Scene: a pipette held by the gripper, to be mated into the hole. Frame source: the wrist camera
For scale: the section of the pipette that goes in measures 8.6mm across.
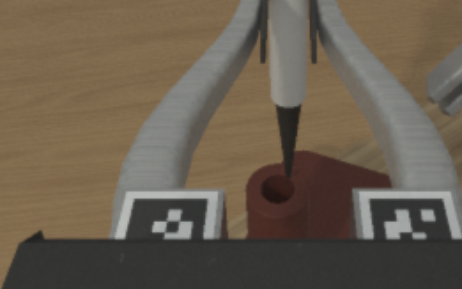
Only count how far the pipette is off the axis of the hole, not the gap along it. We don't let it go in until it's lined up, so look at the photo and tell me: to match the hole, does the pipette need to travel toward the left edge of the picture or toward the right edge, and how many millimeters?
Toward the left edge, 3.6 mm

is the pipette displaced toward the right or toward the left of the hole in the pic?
toward the right

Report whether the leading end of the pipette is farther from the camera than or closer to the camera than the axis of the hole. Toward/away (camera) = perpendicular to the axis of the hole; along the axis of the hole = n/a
farther

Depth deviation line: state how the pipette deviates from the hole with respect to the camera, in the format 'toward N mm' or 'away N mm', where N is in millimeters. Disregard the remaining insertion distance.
away 1.7 mm

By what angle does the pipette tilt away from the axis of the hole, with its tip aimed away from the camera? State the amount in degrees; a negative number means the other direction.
0

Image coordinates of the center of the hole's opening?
[277, 188]

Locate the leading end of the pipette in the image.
[288, 175]

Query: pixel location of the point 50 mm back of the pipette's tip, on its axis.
[288, 60]

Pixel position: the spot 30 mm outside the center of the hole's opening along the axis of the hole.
[276, 123]

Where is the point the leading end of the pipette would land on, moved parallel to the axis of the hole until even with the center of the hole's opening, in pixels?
[288, 184]
